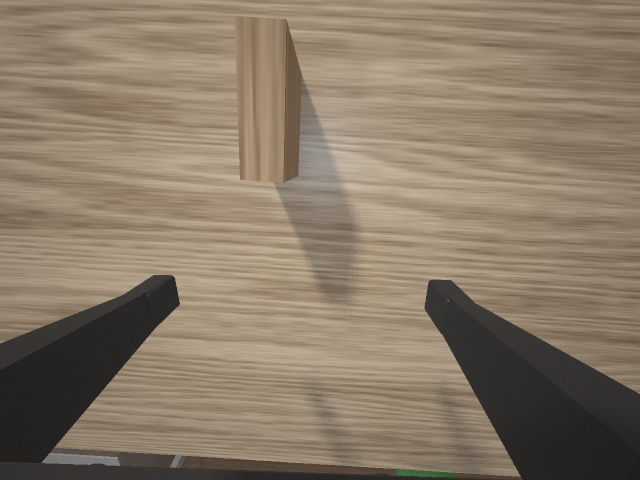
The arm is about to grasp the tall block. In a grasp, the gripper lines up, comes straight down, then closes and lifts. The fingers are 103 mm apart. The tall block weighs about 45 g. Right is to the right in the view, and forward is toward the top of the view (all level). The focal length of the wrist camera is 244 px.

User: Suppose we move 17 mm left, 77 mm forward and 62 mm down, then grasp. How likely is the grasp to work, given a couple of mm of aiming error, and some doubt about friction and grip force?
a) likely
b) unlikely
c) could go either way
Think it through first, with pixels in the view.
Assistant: Open fingertips: (187, 115) and (369, 115)
Their height above the table: 23 mm
Way in: clear.
The fingers overlap it by 38 mm from their tips.
Width at the pads: 19 mm
Once gripped, the pads press on it head-on.
Weight: about 45 g
Center of mass: (275, 119), 3 mm horizontally from the middle of where it's gripped
The pads can hold that.
Answer: a

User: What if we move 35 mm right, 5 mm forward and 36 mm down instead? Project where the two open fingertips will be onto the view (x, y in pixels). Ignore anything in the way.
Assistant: (276, 251) and (465, 254)

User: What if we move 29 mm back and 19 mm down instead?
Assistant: (208, 320) and (404, 324)
